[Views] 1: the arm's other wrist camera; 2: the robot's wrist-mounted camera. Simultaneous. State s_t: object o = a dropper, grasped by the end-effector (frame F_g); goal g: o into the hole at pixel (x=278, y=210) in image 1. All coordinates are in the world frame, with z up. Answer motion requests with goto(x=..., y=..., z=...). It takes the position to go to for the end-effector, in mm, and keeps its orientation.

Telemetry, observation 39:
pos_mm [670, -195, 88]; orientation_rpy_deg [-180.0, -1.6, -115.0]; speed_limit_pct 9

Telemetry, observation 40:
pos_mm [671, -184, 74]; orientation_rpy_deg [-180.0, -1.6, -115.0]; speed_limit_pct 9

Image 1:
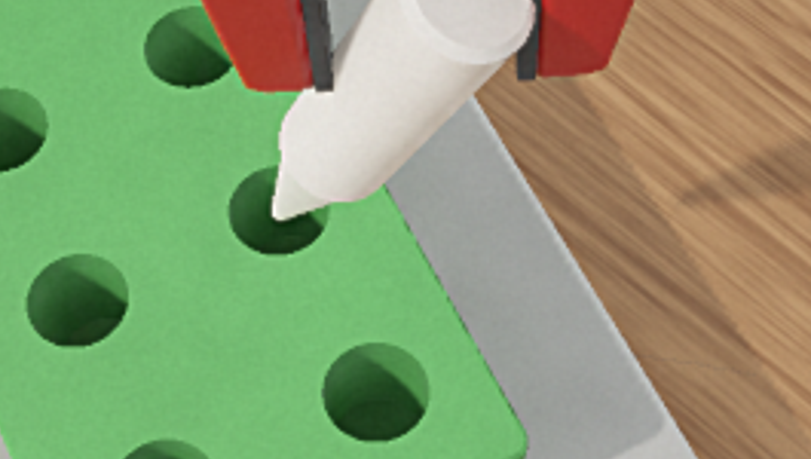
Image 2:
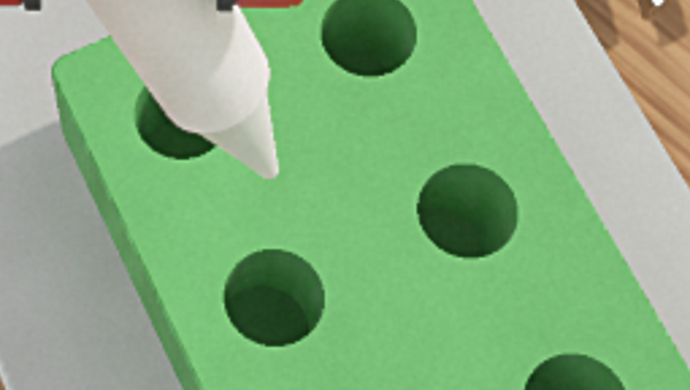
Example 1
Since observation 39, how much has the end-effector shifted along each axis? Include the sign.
[1, 11, -14]

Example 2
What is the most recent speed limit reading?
9%

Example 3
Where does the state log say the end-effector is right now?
[671, -184, 74]

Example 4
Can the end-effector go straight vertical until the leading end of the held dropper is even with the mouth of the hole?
goto(x=671, y=-184, z=53)

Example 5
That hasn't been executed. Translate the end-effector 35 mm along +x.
goto(x=706, y=-184, z=74)
